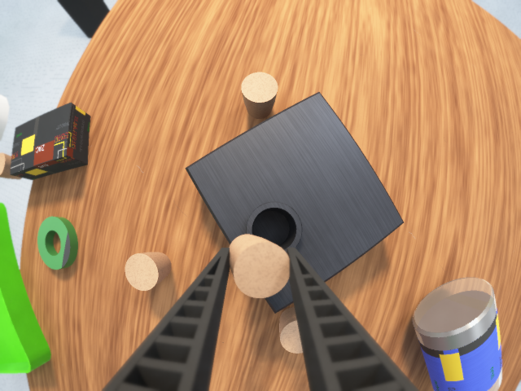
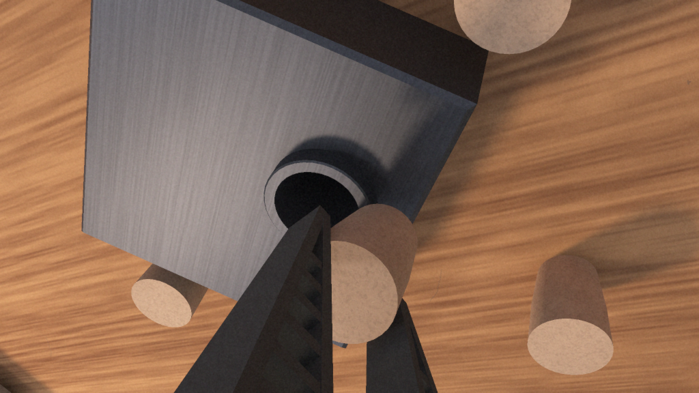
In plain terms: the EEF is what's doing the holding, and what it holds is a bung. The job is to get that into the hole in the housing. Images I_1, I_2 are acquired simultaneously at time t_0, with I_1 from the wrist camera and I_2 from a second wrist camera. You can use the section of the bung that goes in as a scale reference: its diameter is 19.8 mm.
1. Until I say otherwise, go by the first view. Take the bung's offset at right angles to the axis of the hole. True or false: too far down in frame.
True

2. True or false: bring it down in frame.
False

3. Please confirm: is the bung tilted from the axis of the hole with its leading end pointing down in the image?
No
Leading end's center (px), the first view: (246, 252)
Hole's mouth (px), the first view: (274, 229)
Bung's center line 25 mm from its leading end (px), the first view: (261, 269)
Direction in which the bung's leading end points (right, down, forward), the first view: [-0.26, -0.03, 0.96]
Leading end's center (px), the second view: (380, 239)
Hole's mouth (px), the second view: (316, 209)
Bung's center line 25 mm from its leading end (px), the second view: (346, 287)
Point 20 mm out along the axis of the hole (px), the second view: (286, 266)
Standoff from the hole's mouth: 2.6 mm
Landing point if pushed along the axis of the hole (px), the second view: (383, 232)
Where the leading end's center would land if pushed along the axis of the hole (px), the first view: (246, 251)

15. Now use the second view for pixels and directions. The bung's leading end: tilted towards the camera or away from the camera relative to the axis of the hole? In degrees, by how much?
Away, 15°

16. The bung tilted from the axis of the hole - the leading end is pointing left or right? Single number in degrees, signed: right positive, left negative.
+8

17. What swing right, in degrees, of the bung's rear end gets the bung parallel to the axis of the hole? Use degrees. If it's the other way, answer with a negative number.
+8
